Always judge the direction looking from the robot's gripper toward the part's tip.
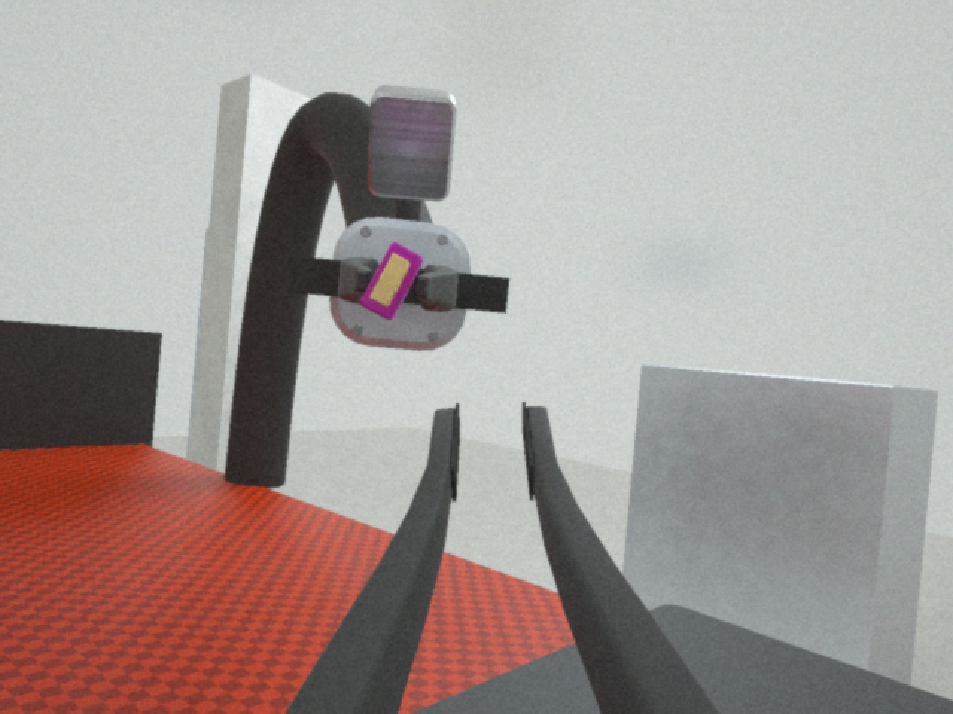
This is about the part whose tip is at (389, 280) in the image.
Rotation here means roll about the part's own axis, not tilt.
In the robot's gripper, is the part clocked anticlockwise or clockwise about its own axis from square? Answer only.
Anticlockwise

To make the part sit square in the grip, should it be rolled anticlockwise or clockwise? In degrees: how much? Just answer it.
Clockwise, 23°
